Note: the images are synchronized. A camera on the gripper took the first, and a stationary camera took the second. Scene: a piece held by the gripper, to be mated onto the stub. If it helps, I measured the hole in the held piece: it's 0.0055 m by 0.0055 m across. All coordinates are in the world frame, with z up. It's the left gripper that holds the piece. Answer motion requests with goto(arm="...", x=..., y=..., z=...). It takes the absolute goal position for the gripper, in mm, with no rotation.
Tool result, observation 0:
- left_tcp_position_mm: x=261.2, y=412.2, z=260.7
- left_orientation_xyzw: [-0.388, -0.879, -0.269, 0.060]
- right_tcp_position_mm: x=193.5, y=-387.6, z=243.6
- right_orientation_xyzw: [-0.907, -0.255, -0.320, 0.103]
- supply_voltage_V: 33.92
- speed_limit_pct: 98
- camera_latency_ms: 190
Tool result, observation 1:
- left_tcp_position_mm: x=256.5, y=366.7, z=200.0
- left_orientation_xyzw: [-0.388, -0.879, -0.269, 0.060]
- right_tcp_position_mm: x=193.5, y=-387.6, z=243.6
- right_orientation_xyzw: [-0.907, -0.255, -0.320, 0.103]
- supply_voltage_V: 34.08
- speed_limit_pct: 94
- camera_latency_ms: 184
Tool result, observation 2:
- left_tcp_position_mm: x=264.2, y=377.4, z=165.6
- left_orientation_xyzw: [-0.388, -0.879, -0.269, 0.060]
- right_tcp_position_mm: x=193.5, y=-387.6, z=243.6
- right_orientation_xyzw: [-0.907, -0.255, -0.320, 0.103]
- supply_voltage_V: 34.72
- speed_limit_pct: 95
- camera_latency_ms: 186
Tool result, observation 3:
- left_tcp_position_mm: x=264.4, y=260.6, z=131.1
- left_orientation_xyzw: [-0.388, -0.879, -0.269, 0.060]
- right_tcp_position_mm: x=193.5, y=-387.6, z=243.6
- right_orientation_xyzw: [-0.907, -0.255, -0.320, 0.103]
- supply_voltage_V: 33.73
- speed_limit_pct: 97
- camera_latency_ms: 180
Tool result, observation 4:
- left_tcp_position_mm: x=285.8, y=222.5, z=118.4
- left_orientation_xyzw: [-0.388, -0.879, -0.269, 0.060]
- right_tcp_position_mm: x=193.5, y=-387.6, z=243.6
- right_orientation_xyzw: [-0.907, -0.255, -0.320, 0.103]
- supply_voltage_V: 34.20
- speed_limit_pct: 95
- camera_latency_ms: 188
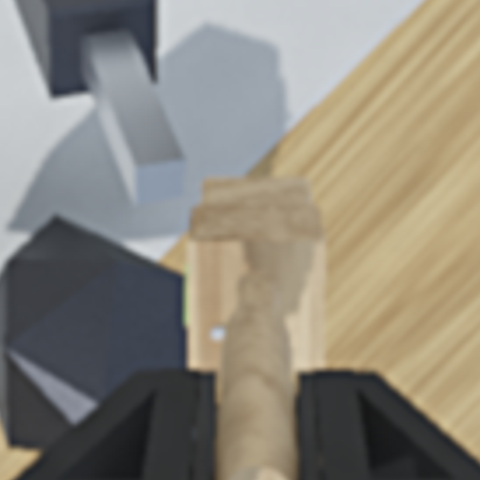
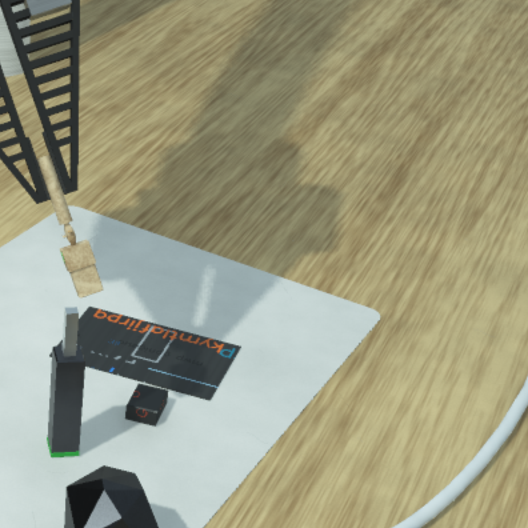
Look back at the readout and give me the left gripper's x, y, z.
x=285.8, y=222.5, z=118.4

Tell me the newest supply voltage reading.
34.20 V

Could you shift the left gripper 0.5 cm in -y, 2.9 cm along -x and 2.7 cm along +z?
goto(arm="left", x=256.8, y=217.5, z=145.4)
